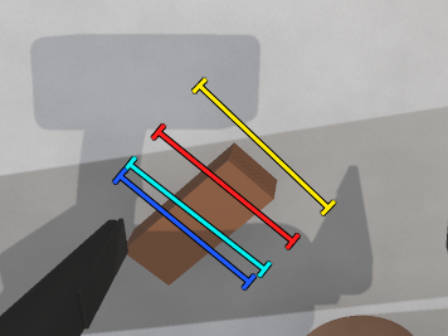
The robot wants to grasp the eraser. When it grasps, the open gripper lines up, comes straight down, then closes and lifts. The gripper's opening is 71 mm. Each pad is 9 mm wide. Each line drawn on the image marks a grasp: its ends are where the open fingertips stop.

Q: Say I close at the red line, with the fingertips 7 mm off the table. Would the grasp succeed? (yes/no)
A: yes
